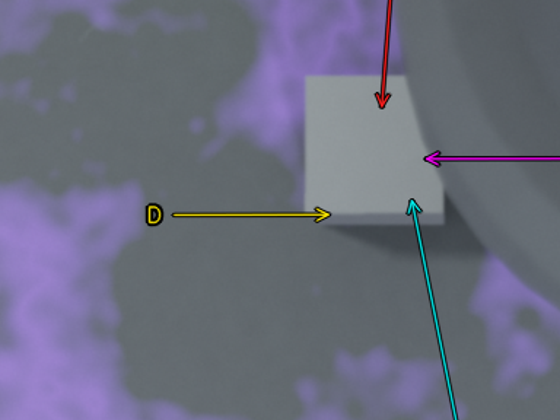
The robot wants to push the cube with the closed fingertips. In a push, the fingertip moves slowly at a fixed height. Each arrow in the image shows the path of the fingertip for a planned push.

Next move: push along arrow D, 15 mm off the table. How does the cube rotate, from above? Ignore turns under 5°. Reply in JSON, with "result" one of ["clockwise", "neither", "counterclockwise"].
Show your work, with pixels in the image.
The push goes from [173, 215] to [328, 214].
In the image, it goes mostly right.
The center of mass is at [378, 153].
The push's line passes below the center of mass.
Pushing right, below the center of mass, turns it counterclockwise.
Answer: {"result": "counterclockwise"}
